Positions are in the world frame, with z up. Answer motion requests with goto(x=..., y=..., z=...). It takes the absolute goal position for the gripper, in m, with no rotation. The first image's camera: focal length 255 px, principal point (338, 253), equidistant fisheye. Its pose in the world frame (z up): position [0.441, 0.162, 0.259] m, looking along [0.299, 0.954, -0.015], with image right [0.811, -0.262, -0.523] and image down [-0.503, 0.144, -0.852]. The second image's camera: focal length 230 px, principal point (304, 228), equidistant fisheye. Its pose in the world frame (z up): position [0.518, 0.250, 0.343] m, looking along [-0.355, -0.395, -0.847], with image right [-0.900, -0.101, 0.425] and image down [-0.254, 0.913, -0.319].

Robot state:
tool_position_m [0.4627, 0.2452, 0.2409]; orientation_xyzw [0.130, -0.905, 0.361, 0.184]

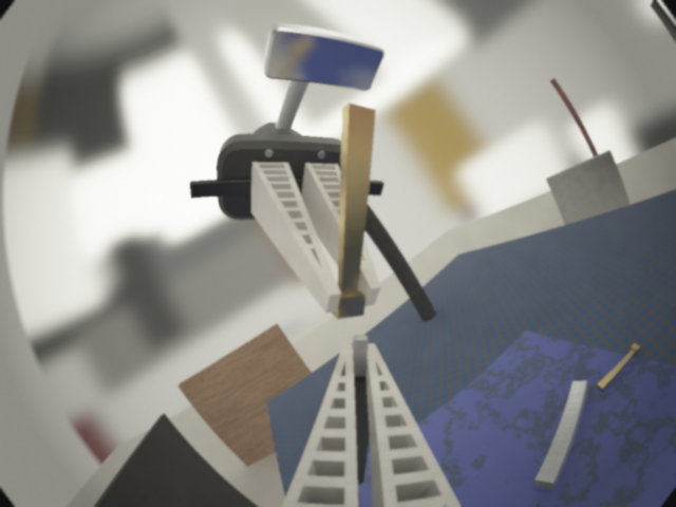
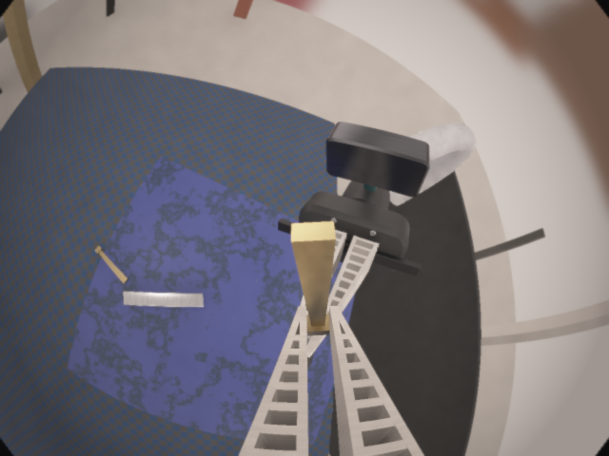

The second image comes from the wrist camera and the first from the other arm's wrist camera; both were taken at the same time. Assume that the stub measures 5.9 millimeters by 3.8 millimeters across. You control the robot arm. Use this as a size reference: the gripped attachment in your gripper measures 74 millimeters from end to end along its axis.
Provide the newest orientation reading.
[0.130, -0.905, 0.361, 0.184]

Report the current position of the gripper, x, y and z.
[0.4627, 0.2452, 0.2409]

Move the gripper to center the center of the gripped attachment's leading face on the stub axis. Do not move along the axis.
goto(x=0.4685, y=0.2460, z=0.2382)
